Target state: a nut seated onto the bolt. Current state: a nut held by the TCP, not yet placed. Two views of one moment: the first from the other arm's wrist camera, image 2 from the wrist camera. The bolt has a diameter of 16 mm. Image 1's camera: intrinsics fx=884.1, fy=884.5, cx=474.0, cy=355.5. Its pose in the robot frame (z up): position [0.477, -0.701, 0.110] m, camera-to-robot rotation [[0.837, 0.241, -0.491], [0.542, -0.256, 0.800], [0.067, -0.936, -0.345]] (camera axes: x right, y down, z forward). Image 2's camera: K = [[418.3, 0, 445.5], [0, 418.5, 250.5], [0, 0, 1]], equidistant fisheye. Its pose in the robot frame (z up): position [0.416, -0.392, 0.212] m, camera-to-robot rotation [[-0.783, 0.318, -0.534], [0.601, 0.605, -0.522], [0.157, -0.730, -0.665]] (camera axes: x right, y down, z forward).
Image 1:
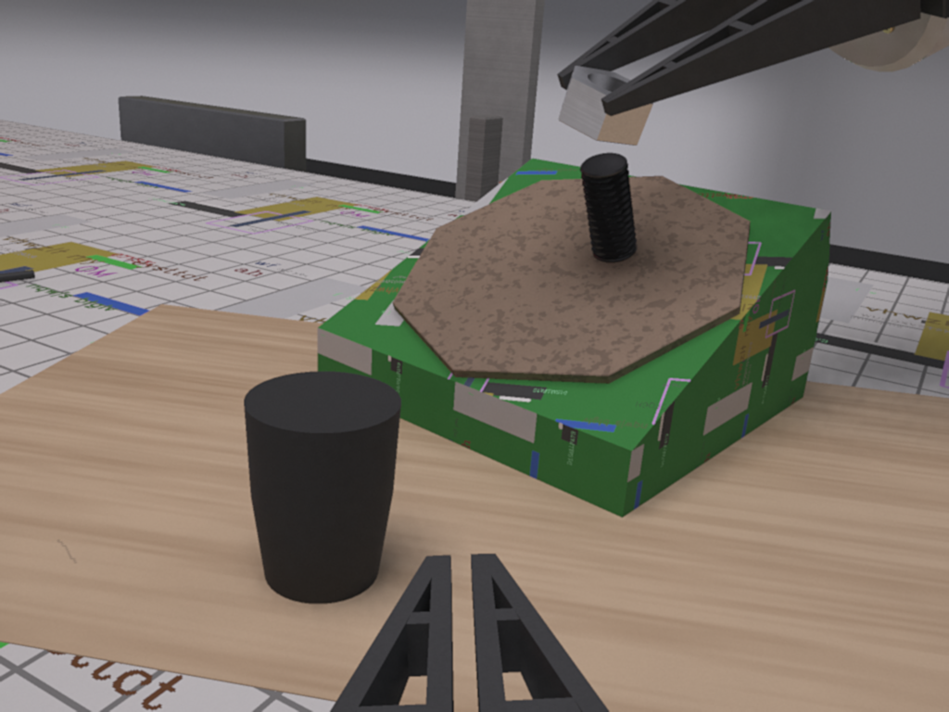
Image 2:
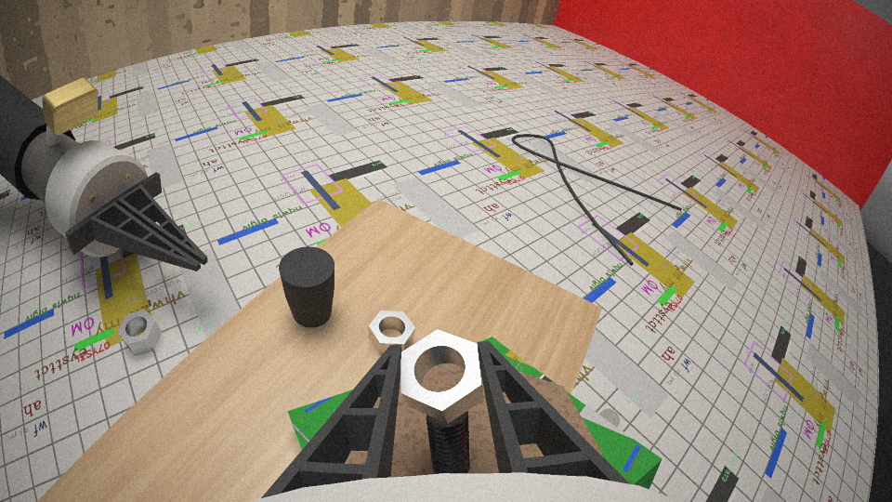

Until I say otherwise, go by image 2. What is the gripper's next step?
Swing the nut's rear end 7° right and 26° to the far side, pivoting on its leading end. Then slide it straight on.
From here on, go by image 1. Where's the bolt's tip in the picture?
(603, 163)
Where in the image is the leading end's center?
(598, 126)
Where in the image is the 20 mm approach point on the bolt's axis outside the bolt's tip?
(596, 105)
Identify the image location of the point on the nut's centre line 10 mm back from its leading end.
(609, 95)
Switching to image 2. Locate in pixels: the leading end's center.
(445, 384)
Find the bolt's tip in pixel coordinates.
(446, 411)
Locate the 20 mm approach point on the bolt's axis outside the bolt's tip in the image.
(443, 369)
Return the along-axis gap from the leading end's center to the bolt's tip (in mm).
13
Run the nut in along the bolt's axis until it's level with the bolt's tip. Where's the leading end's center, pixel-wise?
(447, 411)
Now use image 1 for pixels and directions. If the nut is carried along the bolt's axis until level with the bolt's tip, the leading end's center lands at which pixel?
(603, 163)
